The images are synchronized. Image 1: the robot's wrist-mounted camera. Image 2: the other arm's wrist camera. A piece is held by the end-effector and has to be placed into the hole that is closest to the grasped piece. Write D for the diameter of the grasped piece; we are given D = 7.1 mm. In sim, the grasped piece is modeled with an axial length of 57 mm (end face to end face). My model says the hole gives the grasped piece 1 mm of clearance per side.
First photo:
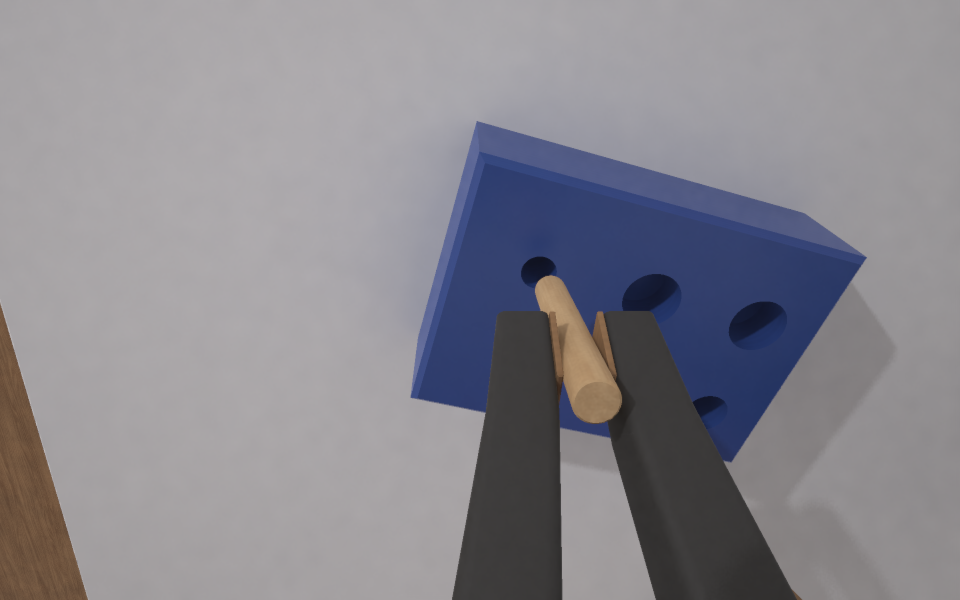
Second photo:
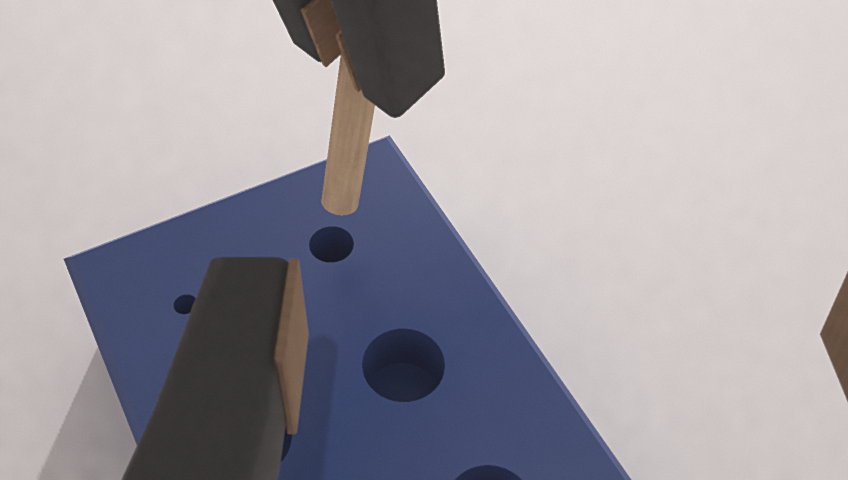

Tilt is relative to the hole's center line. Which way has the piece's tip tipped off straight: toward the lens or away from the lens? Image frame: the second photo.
Toward the lens, by 9°.
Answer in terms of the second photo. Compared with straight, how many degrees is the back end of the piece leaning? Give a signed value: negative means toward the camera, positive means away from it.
+9°
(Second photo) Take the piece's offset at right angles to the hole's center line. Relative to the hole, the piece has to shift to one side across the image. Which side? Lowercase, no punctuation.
left
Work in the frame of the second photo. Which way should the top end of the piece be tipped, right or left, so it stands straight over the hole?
It should be tipped left.
